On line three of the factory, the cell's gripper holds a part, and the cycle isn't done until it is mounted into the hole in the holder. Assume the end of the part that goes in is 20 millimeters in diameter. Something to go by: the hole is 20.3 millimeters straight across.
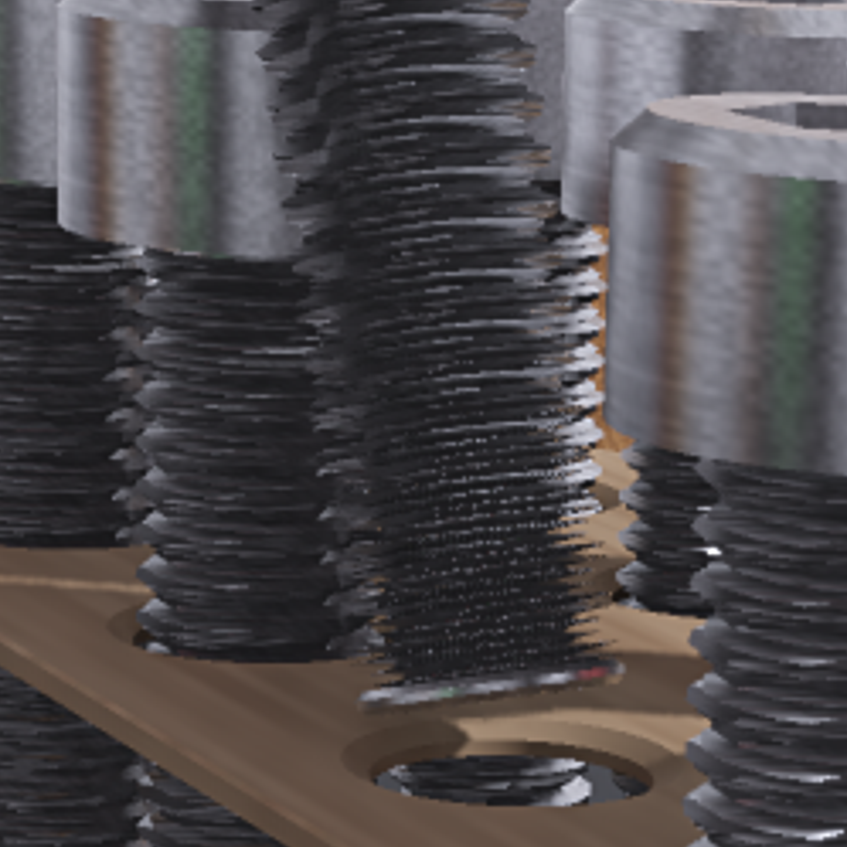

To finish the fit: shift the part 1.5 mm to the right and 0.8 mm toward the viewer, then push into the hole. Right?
Not yet. Tilt the part's rear end 9.6° to the right and 14.3° toward the viewer, pivoting on its lower end. Then make that move, and push it straight in.
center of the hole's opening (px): (512, 760)
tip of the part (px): (492, 700)
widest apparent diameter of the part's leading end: 253 px
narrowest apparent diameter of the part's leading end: 3 px
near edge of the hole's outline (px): (512, 798)
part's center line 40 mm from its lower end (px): (410, 137)
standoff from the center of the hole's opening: 4.2 mm
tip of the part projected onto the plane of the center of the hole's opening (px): (491, 756)
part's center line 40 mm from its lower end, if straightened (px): (505, 131)
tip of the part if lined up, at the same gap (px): (514, 703)
